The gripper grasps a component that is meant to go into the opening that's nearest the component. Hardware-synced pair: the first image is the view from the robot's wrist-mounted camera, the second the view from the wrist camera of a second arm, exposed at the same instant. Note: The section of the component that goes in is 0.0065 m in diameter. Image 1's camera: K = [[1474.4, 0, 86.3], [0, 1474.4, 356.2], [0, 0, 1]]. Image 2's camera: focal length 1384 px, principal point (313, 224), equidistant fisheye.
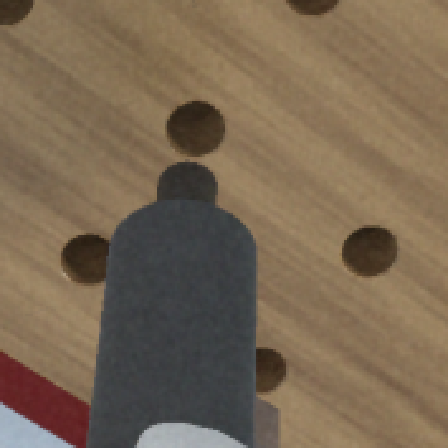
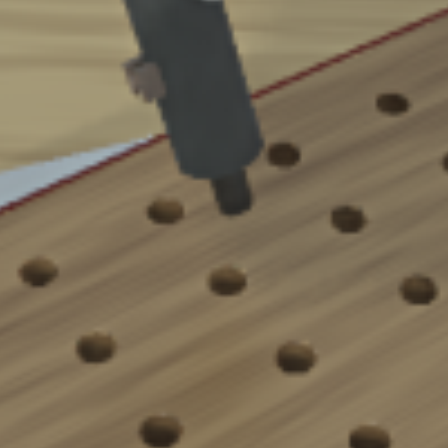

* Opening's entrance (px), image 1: (195, 130)
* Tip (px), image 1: (187, 183)
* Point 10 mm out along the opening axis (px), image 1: (201, 163)
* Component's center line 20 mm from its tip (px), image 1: (178, 314)
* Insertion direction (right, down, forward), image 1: [0.00, -0.52, 0.86]
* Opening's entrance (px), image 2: (227, 280)
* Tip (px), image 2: (236, 205)
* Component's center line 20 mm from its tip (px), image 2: (207, 111)
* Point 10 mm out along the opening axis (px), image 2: (226, 243)
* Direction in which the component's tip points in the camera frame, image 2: [0.21, 0.79, 0.58]
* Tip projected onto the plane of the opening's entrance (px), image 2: (237, 274)
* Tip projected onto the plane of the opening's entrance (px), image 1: (178, 119)

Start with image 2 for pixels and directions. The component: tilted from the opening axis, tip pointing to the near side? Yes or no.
Yes

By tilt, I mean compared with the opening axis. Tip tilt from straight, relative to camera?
11° toward the camera.

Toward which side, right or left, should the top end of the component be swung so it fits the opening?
right

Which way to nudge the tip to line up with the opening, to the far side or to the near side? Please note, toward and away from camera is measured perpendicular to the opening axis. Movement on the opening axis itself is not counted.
Near side

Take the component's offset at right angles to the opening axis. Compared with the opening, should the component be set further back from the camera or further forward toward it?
Further forward

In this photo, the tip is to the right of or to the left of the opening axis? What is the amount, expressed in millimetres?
2.0 mm right

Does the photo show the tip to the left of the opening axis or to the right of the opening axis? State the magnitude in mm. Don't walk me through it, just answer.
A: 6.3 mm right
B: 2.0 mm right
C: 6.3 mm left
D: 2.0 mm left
B

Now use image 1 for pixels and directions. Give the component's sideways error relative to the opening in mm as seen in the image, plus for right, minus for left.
-1.8 mm

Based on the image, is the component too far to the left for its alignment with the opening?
Yes
